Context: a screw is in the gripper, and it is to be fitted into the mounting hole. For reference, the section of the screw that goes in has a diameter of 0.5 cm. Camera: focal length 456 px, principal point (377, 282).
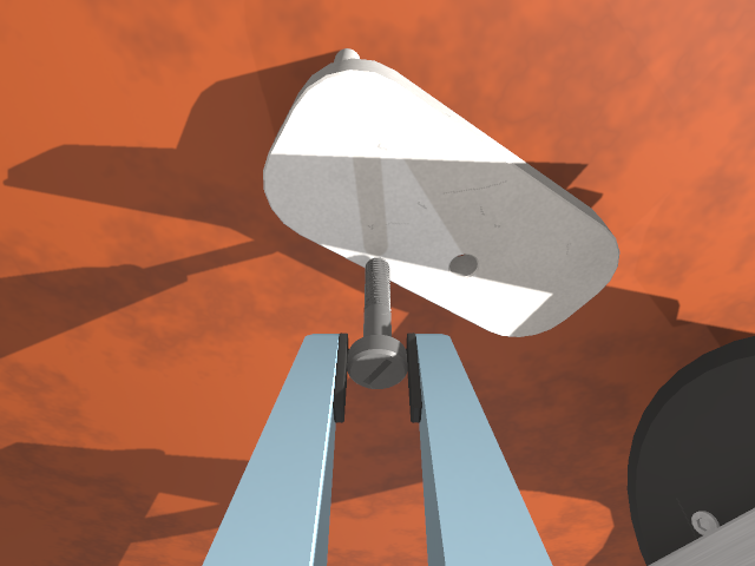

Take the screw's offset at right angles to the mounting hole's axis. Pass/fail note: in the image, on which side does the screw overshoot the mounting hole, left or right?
Left

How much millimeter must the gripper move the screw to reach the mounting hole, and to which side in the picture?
17.6 mm to the right

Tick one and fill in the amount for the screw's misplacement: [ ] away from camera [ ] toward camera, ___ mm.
Toward camera, 4.6 mm

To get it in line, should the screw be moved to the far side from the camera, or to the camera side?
To the far side from the camera, 4.6 mm.

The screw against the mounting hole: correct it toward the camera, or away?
away
